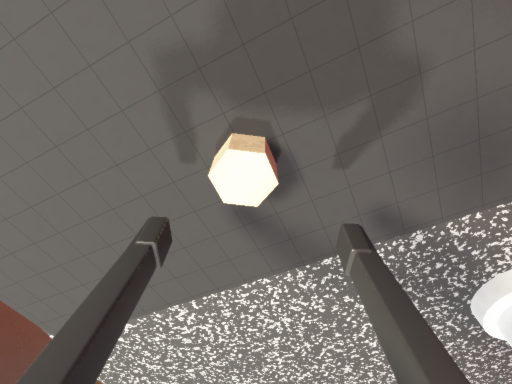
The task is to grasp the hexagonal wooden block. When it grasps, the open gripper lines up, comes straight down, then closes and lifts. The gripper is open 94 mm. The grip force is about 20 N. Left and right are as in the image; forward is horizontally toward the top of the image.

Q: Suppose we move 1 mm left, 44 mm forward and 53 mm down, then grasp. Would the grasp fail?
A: Yes

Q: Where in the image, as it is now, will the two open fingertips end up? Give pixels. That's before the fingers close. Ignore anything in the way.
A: (181, 123) and (327, 129)
